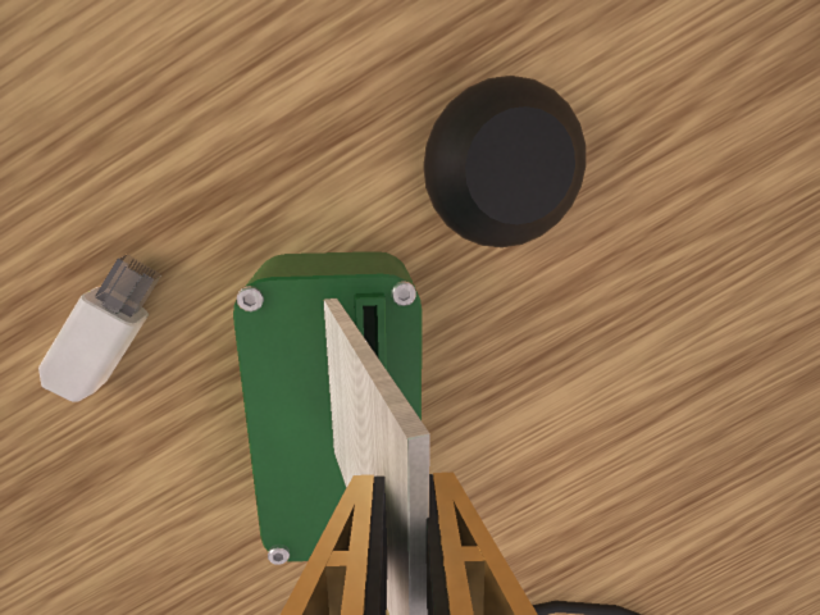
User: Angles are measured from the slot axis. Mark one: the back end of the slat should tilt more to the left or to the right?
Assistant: left

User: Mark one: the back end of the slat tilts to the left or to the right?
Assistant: right

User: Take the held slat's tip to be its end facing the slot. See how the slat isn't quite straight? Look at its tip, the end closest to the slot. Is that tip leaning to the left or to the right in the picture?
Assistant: Left

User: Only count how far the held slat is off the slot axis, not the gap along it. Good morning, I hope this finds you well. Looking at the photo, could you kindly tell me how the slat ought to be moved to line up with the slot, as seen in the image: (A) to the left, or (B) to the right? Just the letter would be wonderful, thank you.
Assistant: B

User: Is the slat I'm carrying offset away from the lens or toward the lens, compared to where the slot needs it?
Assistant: It's offset toward the lens.
